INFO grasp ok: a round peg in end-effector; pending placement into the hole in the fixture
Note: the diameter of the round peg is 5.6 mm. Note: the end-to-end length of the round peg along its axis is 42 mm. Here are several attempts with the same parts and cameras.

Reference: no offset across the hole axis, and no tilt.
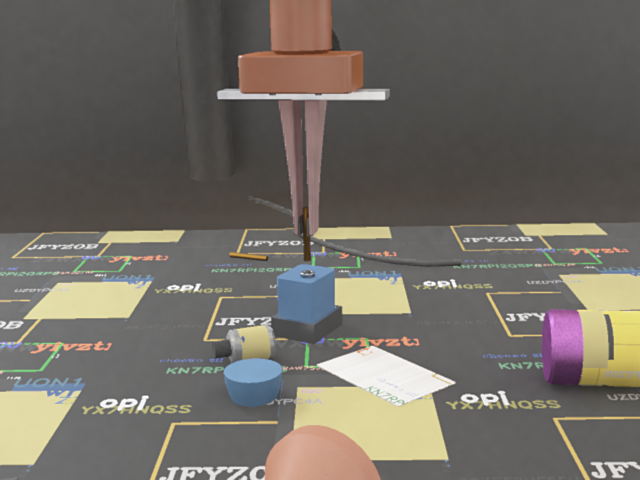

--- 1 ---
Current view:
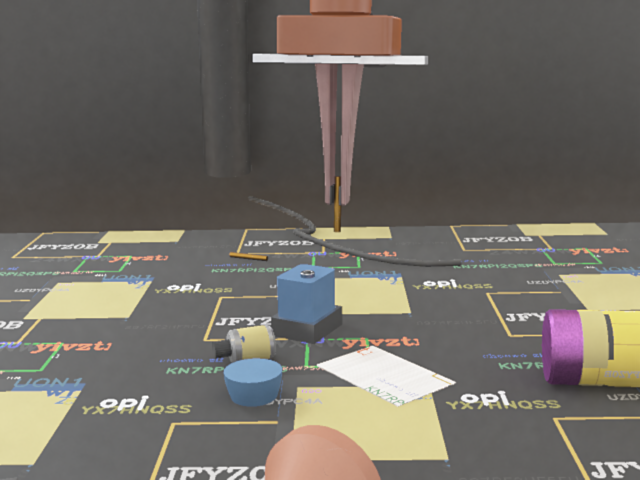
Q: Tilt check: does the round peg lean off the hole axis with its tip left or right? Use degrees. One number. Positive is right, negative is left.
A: -2

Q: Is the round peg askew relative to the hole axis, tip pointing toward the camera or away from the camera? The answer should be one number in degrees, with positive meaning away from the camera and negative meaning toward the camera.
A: -3

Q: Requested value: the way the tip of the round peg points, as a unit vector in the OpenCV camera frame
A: [-0.01, 0.98, 0.22]

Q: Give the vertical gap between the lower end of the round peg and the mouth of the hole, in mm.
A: 34.7 mm

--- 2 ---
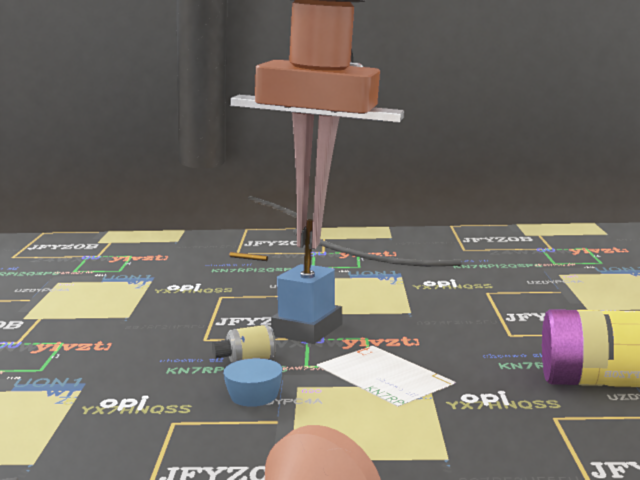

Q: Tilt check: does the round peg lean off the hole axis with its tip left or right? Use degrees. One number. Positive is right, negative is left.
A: -5

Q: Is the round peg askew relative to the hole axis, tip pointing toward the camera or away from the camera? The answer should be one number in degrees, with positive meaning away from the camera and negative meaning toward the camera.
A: 2

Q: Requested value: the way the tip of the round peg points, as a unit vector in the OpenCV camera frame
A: [-0.06, 0.95, 0.30]

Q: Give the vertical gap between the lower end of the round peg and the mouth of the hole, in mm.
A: 0.4 mm

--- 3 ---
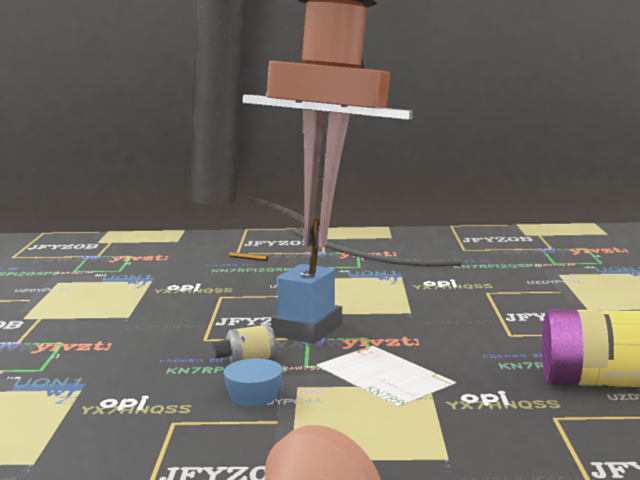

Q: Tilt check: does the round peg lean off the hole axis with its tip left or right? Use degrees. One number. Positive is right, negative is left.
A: -6

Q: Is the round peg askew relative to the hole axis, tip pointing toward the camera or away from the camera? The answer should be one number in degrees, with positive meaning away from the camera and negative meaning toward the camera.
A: 0

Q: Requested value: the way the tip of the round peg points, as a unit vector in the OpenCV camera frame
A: [-0.08, 0.96, 0.26]

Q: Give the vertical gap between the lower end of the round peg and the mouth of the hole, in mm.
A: 0.4 mm

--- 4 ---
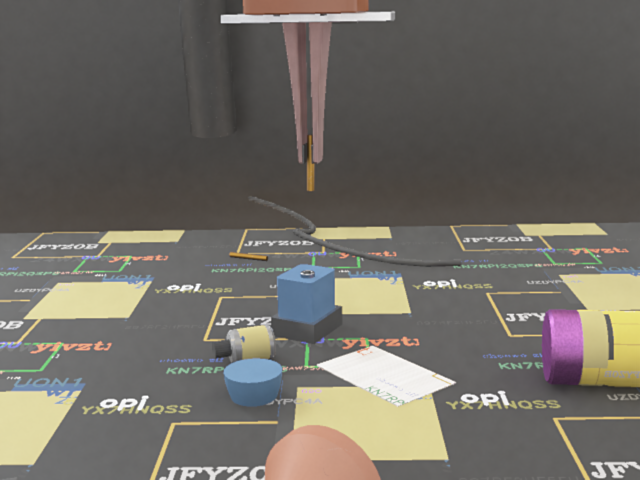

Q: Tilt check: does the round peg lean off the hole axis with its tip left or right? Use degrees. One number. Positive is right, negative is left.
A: -1

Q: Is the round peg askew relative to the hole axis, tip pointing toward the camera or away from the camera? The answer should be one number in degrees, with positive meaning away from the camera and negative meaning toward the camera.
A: -2

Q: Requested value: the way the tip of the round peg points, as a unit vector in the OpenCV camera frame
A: [0.00, 0.97, 0.23]

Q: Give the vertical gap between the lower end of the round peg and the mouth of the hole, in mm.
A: 64.1 mm

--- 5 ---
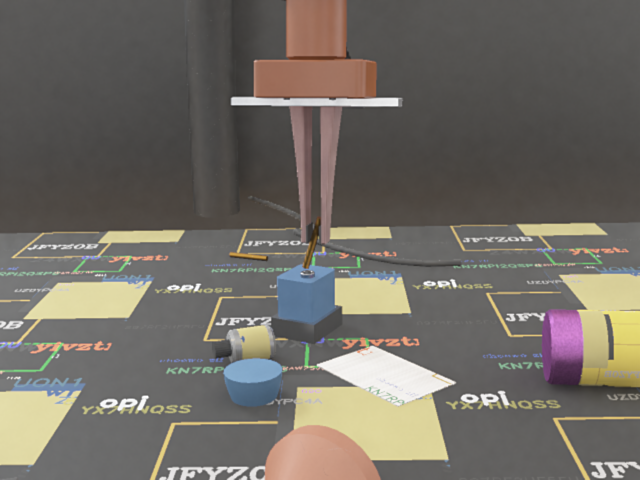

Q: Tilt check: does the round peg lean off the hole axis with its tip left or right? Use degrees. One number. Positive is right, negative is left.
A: -17

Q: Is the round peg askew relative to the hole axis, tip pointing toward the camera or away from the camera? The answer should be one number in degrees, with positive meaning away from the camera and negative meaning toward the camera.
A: 6

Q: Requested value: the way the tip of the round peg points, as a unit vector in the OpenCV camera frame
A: [-0.28, 0.89, 0.35]

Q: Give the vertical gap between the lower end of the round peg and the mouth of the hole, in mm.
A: 5.0 mm

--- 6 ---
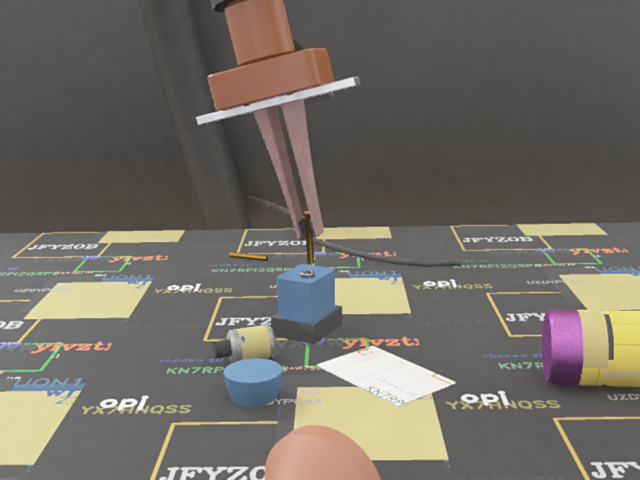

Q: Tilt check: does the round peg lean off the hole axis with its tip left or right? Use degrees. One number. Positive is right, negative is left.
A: 2

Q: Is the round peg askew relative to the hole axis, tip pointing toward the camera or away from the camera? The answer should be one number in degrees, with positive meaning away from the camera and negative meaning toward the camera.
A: 8

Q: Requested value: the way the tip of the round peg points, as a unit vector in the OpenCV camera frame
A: [0.05, 0.92, 0.39]

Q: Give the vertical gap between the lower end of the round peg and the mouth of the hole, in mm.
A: 6.8 mm

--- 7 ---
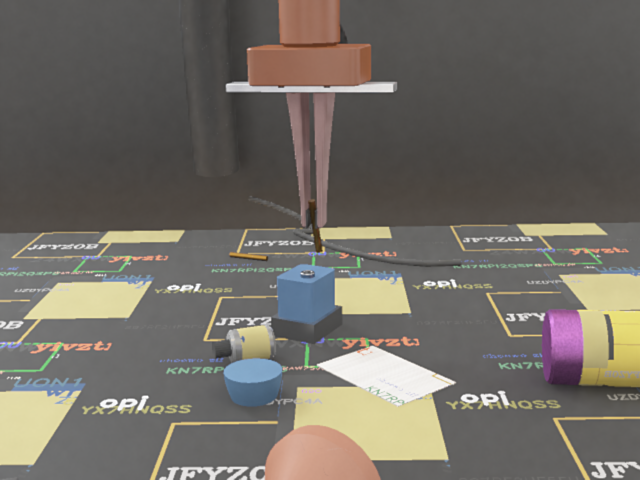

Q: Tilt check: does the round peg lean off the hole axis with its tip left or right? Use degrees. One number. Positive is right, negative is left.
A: 7

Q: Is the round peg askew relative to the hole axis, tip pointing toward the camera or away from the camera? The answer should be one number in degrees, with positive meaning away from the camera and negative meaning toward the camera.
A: 5

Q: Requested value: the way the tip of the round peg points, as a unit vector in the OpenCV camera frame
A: [0.14, 0.92, 0.36]

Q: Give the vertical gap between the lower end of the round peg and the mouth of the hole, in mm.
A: 14.5 mm
